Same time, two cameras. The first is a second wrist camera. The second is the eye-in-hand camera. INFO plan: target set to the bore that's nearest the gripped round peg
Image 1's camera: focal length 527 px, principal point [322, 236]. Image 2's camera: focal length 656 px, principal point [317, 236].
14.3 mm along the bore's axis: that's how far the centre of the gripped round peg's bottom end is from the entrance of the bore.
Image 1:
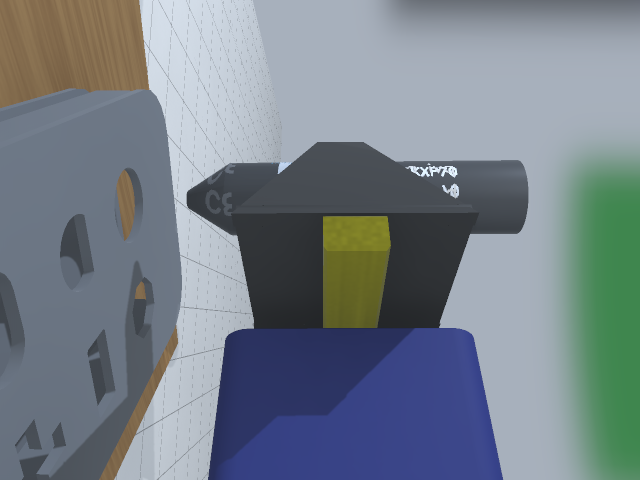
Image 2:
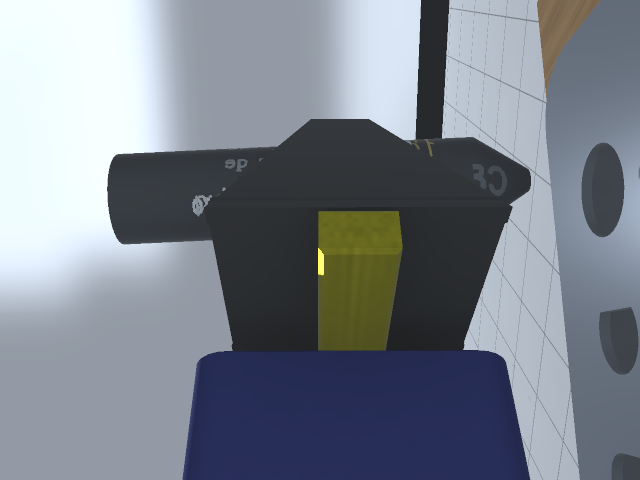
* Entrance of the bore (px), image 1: [129, 205]
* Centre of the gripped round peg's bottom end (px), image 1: [189, 199]
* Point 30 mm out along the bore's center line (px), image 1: [248, 207]
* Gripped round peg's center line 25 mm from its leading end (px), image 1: [286, 198]
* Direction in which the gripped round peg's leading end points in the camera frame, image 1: [-1.00, 0.00, 0.04]
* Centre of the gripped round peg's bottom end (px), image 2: [527, 180]
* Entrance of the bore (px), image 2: [601, 190]
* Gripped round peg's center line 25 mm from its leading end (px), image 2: [403, 186]
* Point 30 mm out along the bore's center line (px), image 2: [452, 193]
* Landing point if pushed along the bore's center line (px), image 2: [597, 178]
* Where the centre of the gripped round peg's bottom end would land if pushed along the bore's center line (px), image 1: [133, 198]
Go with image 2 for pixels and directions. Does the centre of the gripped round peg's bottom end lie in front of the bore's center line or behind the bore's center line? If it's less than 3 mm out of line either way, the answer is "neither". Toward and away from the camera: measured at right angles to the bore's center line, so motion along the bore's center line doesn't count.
neither
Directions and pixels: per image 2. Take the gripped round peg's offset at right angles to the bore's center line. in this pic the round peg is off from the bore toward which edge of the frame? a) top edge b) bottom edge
a
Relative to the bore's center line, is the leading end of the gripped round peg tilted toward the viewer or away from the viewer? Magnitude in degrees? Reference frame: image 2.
Toward, 1 deg
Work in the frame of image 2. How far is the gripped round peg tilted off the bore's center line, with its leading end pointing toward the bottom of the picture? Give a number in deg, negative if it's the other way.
-2
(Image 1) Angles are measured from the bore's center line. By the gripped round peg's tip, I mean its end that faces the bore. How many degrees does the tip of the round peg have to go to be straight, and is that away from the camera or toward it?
2°, toward the camera
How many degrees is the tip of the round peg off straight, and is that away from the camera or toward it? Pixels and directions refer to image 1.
2°, away from the camera
